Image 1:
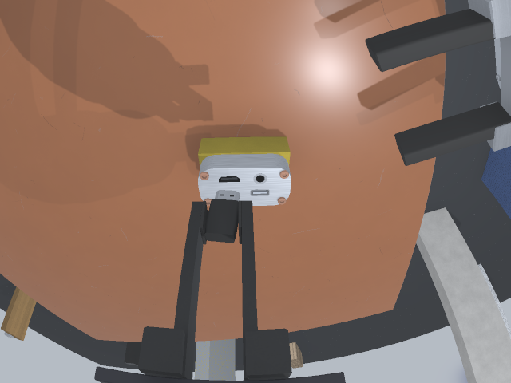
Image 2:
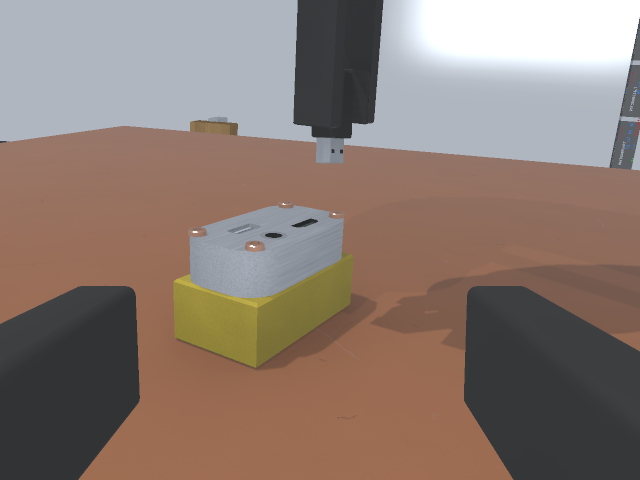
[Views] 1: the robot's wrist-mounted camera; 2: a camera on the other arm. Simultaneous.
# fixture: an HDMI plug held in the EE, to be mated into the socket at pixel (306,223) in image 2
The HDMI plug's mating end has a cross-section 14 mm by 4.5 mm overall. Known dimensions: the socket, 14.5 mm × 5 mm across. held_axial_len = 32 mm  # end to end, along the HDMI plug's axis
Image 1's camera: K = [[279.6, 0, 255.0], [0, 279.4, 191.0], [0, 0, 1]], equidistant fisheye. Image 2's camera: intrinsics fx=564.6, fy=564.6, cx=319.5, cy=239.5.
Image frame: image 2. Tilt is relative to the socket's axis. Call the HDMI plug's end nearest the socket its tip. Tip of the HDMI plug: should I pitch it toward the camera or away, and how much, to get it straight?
Away, 8°
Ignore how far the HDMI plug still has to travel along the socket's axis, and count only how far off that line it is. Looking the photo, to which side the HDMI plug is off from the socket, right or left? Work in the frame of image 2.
Right
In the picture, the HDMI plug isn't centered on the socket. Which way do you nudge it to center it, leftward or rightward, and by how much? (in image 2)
Leftward, 8 mm
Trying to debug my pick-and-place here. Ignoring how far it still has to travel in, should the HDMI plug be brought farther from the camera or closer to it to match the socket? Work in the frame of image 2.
Farther
